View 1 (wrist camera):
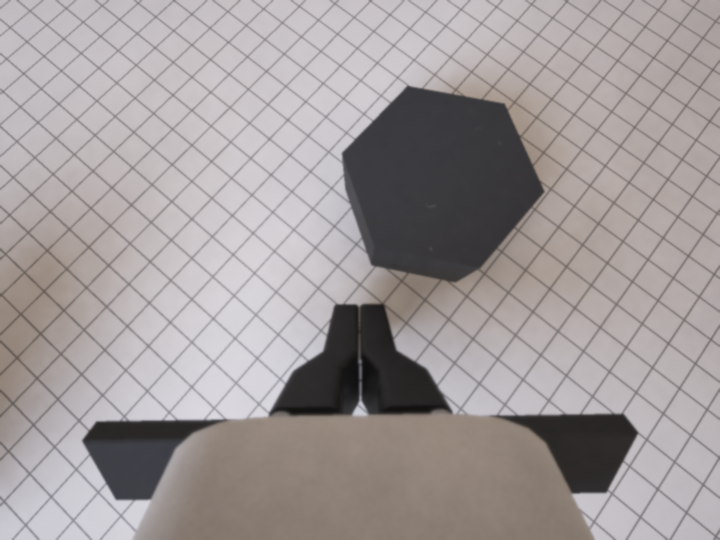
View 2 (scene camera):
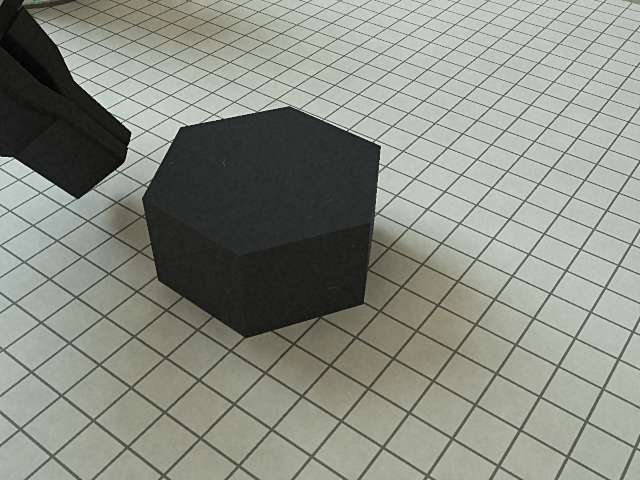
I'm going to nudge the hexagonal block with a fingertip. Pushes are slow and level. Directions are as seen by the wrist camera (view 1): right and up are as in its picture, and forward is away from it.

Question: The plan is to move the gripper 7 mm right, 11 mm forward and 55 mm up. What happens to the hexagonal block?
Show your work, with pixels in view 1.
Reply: The push goes from [359, 330] to [378, 187].
In view 1, it goes mostly up.
The center of mass is at [433, 190].
The push's line passes left of the center of mass.
Pushing up, left of the center of mass, turns it clockwise.
Answer: It slides, and turns clockwise by about 35° (seen from above).
